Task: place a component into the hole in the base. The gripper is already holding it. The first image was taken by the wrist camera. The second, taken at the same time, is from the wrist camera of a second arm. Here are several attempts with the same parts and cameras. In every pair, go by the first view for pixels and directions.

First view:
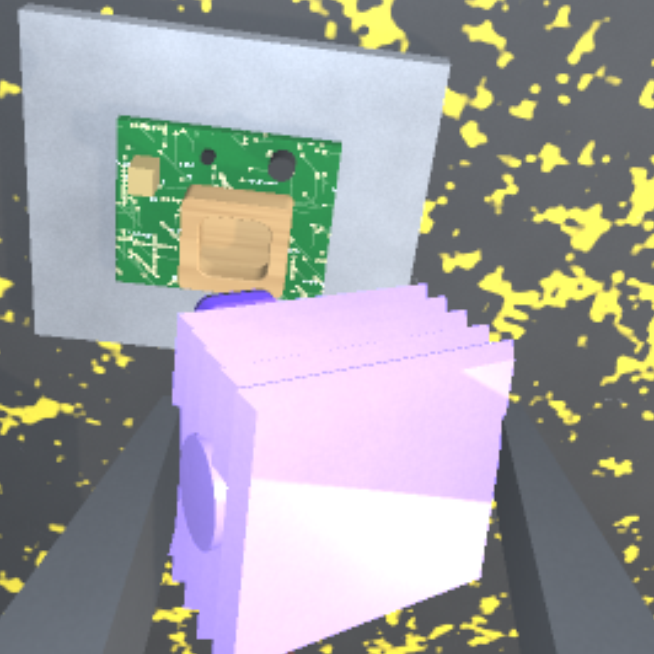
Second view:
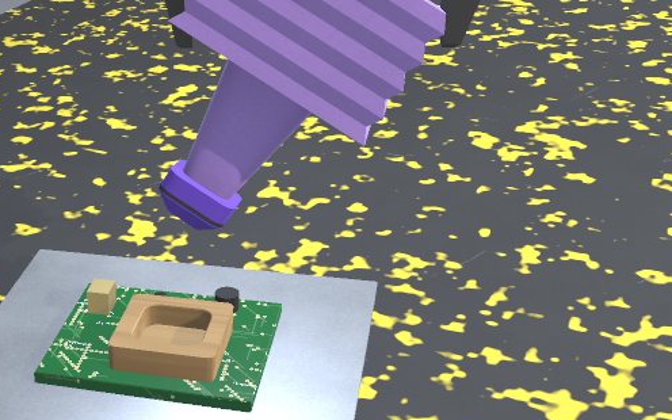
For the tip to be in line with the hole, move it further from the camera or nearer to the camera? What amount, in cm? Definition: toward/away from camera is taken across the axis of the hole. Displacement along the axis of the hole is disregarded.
0.1 cm further

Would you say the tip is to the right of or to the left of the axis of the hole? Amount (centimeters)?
0.3 cm right

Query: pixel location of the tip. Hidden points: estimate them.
(225, 322)

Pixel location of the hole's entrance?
(233, 249)

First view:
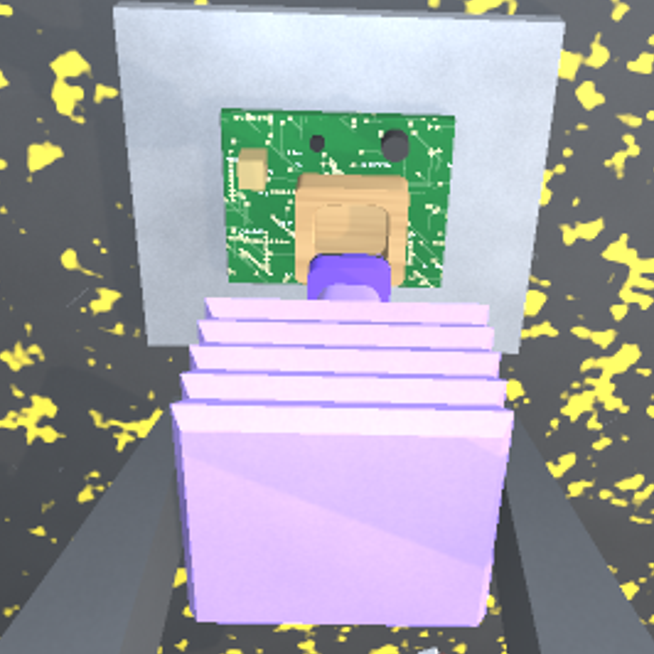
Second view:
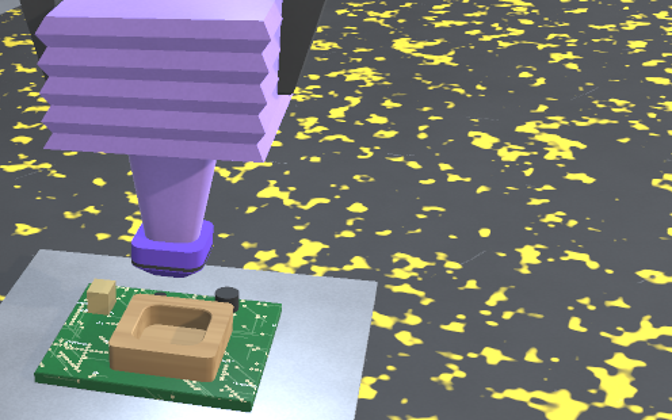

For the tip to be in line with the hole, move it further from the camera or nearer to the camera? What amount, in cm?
0.0 cm

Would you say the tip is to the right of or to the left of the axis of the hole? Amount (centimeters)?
0.0 cm

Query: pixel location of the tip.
(349, 277)

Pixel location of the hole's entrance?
(350, 238)

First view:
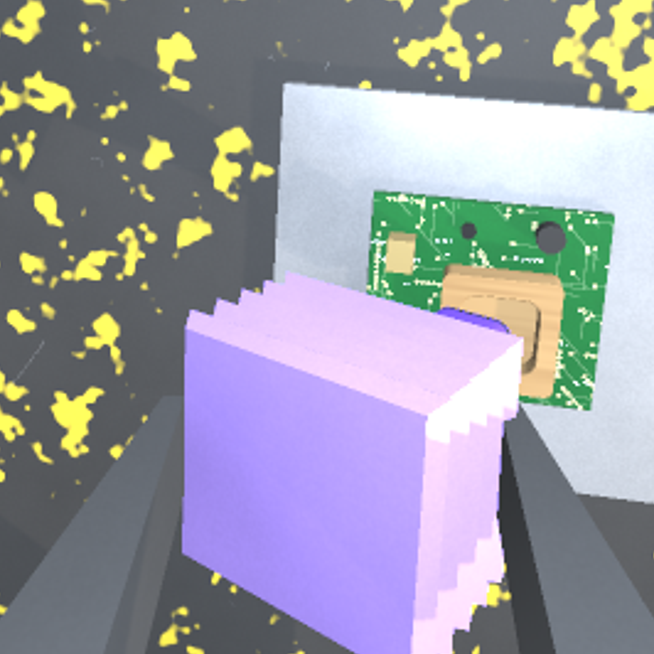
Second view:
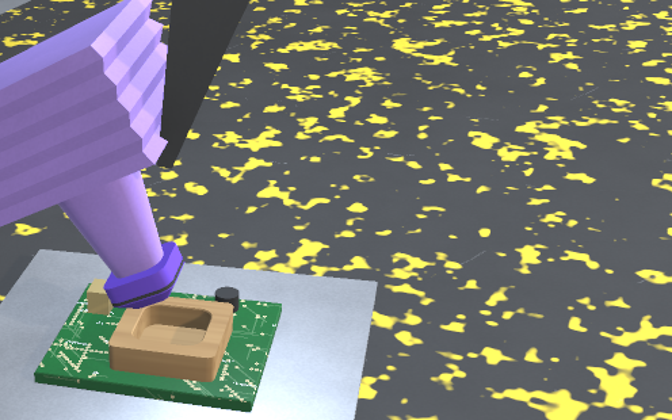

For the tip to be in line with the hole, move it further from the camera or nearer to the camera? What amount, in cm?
0.1 cm further

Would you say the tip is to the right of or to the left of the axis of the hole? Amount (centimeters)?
0.4 cm left

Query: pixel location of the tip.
(478, 346)

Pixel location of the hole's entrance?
(497, 336)

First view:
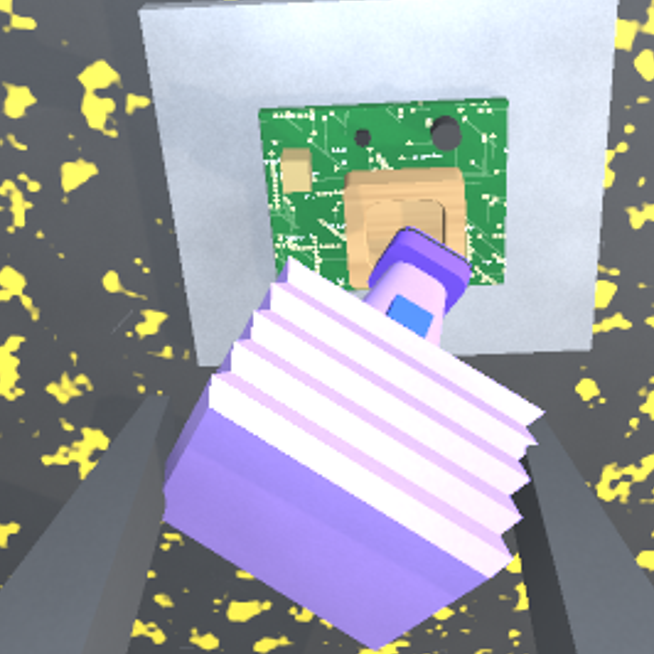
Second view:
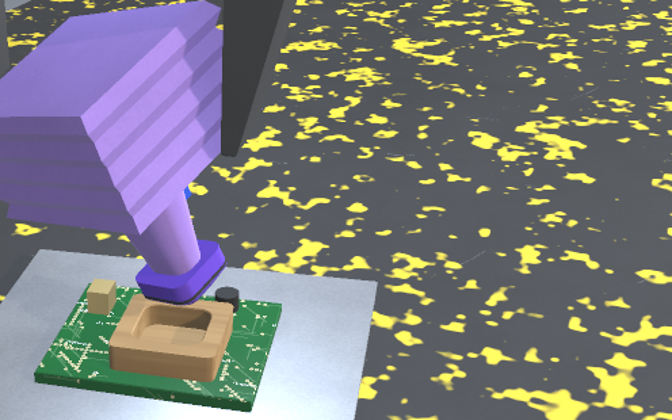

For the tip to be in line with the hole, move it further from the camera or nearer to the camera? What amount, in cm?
0.0 cm

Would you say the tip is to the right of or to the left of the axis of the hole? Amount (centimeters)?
0.4 cm right

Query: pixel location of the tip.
(428, 255)

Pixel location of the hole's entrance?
(405, 236)

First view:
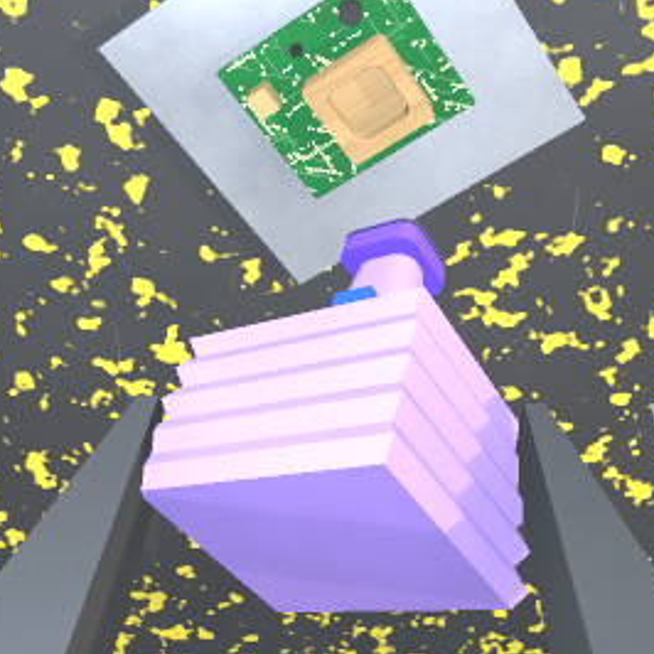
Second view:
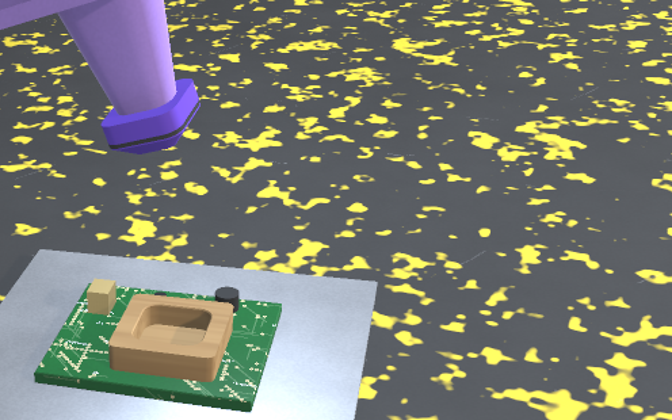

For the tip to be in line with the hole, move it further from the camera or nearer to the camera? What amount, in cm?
1.0 cm nearer

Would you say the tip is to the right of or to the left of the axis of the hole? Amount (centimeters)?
0.6 cm right

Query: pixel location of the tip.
(399, 240)

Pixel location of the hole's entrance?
(368, 104)
